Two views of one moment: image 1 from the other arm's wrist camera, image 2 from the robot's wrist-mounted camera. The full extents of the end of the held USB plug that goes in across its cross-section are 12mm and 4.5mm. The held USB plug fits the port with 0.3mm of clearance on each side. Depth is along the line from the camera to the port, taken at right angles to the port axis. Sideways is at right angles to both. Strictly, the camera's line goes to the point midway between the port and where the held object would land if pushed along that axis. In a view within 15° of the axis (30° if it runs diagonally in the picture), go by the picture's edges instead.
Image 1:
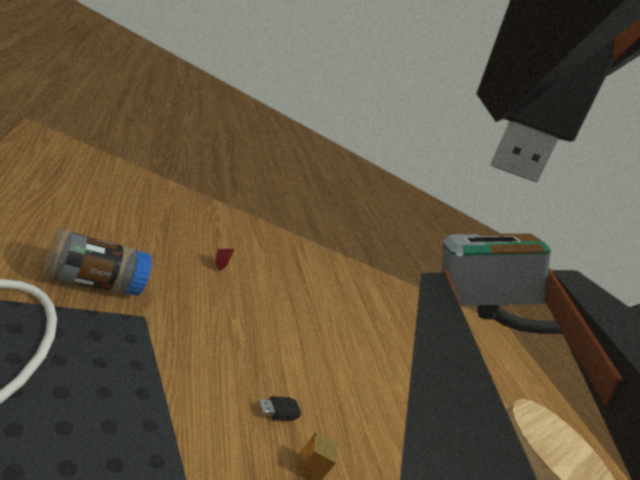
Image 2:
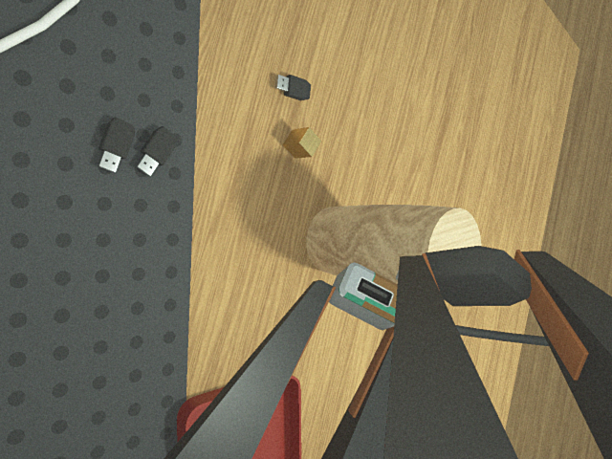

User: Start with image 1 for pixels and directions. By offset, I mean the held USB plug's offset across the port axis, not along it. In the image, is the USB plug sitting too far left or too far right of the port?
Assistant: Right
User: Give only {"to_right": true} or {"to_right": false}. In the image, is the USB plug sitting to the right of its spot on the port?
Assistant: {"to_right": true}
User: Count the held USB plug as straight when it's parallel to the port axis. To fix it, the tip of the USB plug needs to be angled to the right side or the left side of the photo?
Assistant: It needs to be angled to the right side.
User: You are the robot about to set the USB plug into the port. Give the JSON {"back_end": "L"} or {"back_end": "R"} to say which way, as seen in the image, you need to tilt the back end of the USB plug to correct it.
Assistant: {"back_end": "L"}
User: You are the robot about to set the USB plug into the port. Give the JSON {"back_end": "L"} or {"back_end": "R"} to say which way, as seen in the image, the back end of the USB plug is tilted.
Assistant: {"back_end": "R"}
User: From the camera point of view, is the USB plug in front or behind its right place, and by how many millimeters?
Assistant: Behind, 3.3 mm
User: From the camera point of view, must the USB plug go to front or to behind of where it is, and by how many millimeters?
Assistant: To front, 3.3 mm
